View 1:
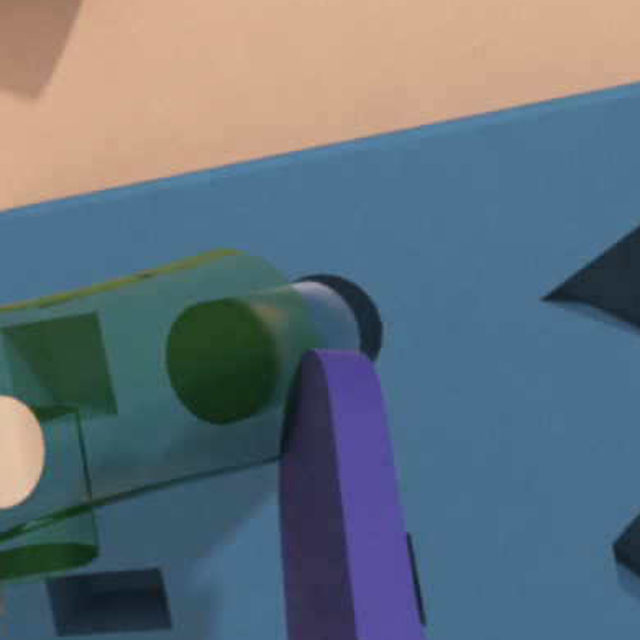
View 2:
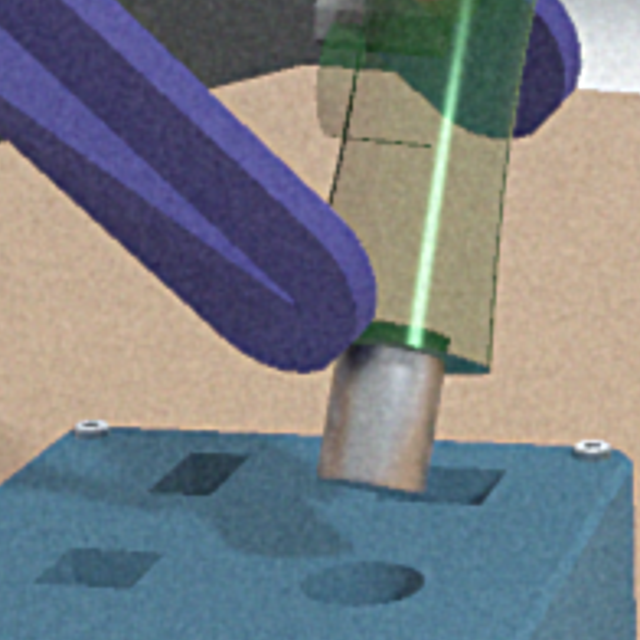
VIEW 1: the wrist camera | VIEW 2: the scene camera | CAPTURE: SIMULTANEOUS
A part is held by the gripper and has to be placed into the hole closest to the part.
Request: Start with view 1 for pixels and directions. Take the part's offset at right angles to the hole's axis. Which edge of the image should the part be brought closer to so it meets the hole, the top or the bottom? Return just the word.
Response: bottom
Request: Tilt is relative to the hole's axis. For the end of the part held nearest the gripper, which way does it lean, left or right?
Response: left
